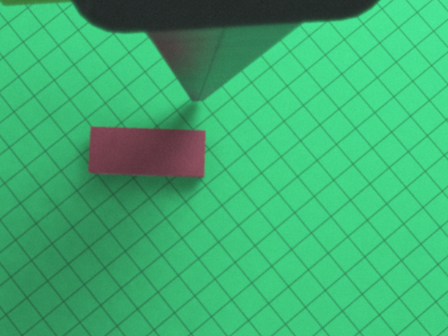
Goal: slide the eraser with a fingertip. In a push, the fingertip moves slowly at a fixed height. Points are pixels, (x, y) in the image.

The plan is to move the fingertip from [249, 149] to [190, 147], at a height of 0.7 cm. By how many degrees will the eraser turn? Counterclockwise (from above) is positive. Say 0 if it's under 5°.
0
